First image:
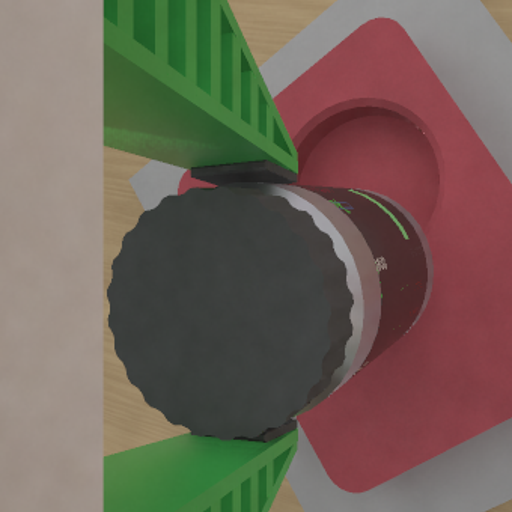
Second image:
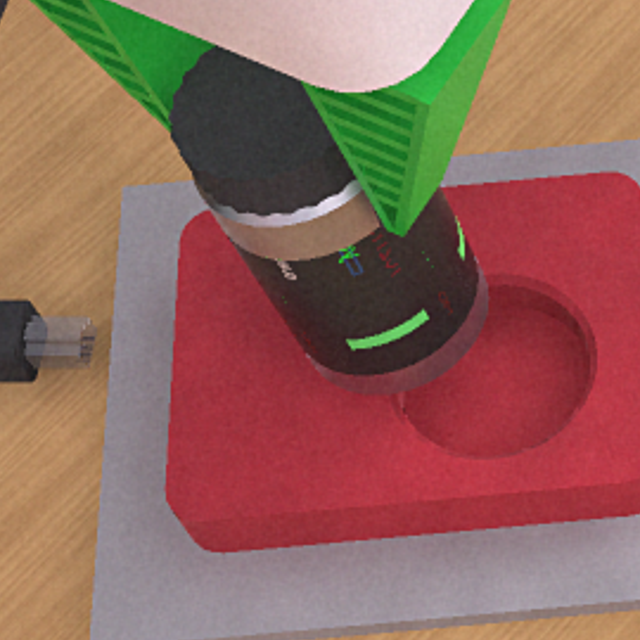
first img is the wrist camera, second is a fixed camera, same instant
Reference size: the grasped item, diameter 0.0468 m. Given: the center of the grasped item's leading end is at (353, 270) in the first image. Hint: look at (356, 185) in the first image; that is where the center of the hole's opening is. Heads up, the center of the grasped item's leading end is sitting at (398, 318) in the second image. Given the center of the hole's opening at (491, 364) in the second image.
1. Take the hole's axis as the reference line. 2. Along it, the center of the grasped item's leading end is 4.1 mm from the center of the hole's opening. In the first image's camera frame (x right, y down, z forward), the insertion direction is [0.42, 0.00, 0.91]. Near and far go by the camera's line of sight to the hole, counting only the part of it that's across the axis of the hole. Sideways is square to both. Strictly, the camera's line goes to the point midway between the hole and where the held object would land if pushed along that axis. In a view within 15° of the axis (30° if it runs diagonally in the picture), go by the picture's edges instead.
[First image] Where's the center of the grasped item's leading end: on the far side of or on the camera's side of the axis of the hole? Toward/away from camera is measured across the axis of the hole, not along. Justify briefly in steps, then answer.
The first image: leading end at (353, 270), hole at (356, 185)
The second image: leading end at (398, 318), hole at (491, 364)
Let g be the gap along the axis, d the offset away from the first image's camera, and s the offset downward in the first image
s ≈ 23.6 mm
In the first image it looks -11.2 mm out along the axis: 0.34 g + 0.92 d - 0.17 s = -11.2
In the second image it looks 17.8 mm out along the axis: 0.52 g + 0.32 d + 0.79 s = 17.8
Solving: g = 4.1 mm, d = -9.3 mm
Answer: camera's side

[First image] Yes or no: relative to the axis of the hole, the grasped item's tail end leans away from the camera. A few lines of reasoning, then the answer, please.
Leading end at (353, 270)
50 mm back along its center line: (284, 292)
If it were straight, that would be at (283, 260)
The difference has a component of 10.5 px towards the camera
At about 4.21 px/mm, that's 10.5 / 4.21 = 2.5 mm
Its tail end leans asin(2.5 / 50) = 3° that way, so its leading end points away from the camera
Answer: no

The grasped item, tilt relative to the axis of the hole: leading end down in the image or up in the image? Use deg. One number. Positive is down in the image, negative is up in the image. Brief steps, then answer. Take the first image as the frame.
Leading end at (353, 270)
50 mm back along its center line: (284, 292)
If it were straight, that would be at (283, 260)
The difference has a component of 29.4 px down in the image
At about 4.54 px/mm, that's 29.4 / 4.54 = 6.5 mm
Its tail end leans asin(6.5 / 50) = 7° that way, so its leading end points up in the image
Answer: -7

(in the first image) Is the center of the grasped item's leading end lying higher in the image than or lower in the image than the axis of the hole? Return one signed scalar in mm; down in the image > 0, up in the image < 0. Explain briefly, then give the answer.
Leading end at (353, 270), hole at (356, 185)
Gap along the axis ≈ 4.1 mm
Pushed straight in, it lands at (357, 271)
Its miss has a component of 80.5 px down in the image
Scale that way ≈ 3.42 px/mm
Offset = 80.5 / 3.42 = 23.5 mm
Answer: 23.5

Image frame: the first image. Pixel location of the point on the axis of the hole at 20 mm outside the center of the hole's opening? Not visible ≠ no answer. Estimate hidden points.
(333, 173)

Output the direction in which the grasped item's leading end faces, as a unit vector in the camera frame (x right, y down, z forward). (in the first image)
[0.42, -0.14, 0.90]

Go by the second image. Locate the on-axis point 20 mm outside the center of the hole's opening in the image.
(476, 322)

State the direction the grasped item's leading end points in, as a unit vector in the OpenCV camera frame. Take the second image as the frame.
[0.17, 0.49, 0.86]

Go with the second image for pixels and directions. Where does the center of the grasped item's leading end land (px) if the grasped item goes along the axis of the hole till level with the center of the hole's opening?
(402, 326)
